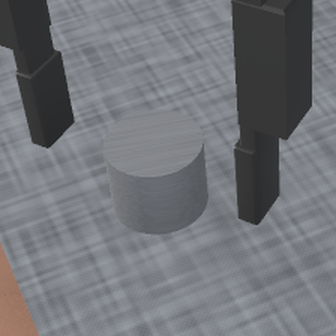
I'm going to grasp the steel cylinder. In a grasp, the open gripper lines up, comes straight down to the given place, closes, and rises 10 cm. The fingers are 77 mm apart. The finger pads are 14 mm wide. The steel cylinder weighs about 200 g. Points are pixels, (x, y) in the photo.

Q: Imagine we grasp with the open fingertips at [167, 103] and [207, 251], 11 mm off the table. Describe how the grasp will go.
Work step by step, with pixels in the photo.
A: Way in: clear.
The fingers overlap it by 17 mm from their tips.
Width at the pads: 33 mm
Once gripped, the pads press on it about 5° from head-on.
Weight: about 200 g
Center of mass: [157, 171], 11 mm horizontally from the middle of where it's gripped
The pads can hold that.
Answer: It's held firmly, and lifts cleanly.
